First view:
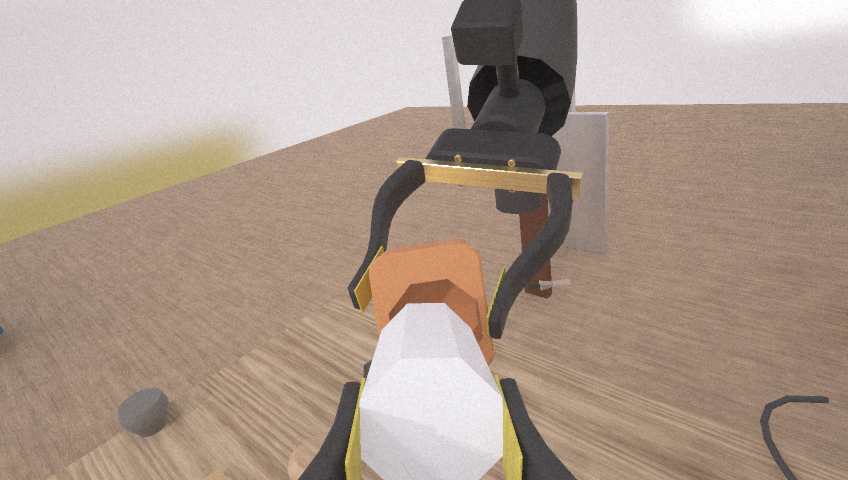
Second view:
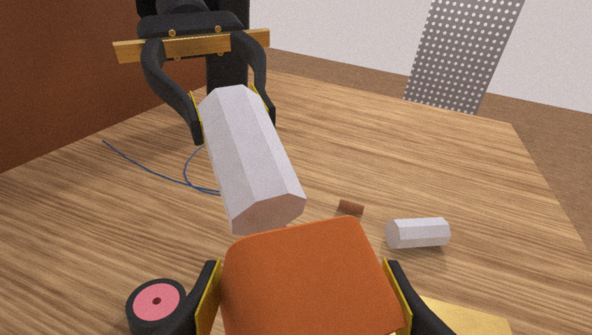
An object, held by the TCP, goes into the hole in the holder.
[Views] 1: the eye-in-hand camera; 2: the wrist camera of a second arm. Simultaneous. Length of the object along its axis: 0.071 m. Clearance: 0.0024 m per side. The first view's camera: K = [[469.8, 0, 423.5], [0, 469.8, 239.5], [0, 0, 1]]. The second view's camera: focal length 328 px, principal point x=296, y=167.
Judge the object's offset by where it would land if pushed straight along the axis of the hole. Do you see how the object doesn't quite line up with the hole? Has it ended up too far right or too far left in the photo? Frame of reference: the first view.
It's ended up too far left.
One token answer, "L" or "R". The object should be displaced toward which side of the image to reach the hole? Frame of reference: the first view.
R
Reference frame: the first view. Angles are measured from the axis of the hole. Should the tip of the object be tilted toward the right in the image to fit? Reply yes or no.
yes
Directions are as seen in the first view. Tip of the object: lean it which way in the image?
Right
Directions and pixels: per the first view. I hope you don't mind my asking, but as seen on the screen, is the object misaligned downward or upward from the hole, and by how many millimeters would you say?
Downward, 3.0 mm
